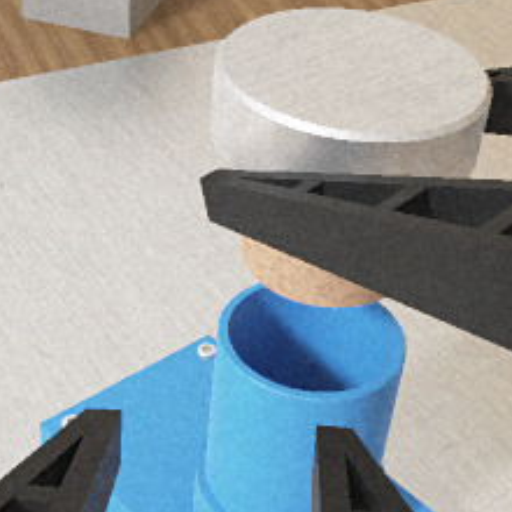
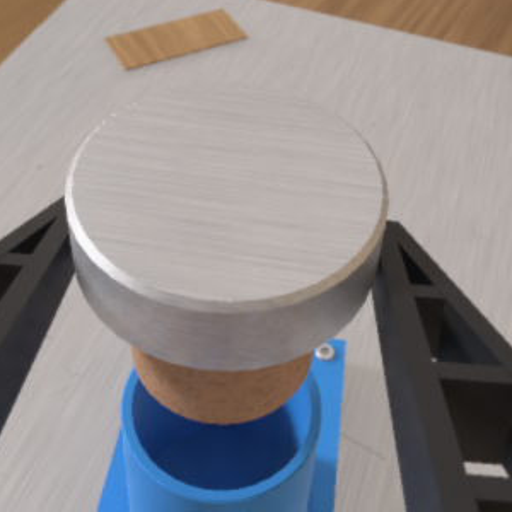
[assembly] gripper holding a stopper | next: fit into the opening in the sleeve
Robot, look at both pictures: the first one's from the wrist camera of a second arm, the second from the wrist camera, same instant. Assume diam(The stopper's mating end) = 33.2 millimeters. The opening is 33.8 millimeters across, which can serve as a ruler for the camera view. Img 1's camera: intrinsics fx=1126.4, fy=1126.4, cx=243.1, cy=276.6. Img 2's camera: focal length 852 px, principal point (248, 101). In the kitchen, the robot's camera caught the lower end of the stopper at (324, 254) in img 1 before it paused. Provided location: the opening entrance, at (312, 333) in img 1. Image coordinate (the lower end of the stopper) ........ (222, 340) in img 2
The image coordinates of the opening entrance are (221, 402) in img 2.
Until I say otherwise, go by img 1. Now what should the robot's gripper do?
It's lined up and straight, so slide it straight in.
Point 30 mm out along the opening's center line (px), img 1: (331, 208)
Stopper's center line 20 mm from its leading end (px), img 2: (225, 264)
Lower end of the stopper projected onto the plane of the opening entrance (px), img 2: (220, 403)
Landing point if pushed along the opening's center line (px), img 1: (312, 334)
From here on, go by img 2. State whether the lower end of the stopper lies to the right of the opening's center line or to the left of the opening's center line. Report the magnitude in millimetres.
Left, 0.2 mm
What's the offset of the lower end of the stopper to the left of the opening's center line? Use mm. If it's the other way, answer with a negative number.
0.2
